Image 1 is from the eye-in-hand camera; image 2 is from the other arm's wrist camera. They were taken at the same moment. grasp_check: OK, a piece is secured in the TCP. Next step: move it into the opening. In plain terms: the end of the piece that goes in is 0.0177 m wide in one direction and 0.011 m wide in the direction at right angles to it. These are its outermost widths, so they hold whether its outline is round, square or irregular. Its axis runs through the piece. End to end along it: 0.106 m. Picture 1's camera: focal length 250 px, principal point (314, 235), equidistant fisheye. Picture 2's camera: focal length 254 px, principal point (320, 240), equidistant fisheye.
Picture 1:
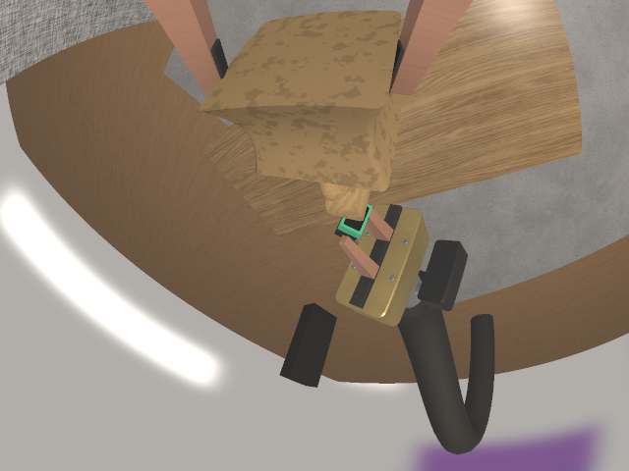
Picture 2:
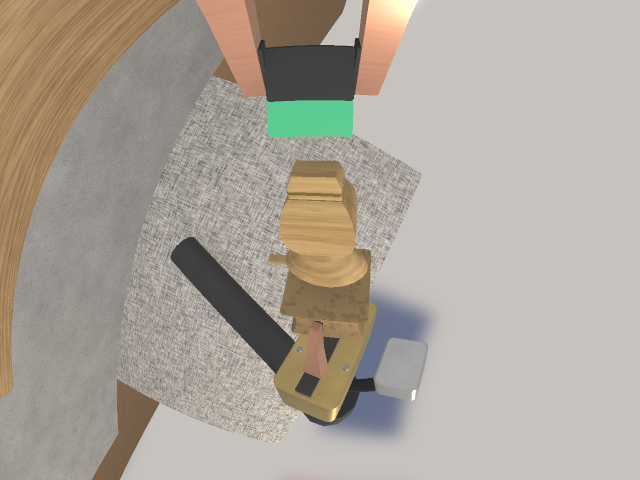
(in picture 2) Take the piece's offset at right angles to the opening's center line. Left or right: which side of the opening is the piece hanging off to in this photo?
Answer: right
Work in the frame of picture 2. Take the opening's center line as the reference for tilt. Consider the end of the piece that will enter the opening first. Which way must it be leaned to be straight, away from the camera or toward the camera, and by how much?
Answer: Away from the camera, 19°
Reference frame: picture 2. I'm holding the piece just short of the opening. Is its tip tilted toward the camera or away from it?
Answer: Toward the camera.
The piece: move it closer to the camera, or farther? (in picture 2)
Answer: Closer
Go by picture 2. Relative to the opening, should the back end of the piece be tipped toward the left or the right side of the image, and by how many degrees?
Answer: Toward the left side, 5 degrees
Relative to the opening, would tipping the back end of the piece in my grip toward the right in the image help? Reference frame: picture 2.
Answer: No
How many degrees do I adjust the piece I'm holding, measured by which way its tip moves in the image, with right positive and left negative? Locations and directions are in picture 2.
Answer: 5°
